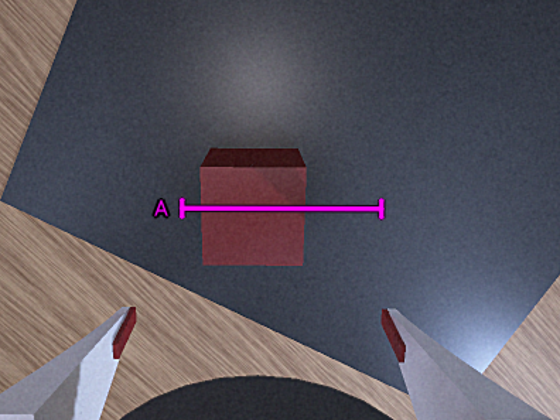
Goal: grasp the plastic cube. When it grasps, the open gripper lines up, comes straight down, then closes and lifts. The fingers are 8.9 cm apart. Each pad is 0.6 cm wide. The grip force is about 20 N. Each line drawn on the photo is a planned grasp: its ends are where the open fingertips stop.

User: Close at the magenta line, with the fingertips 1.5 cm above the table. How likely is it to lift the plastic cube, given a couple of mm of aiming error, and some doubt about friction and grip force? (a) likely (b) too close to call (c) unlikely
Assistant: a
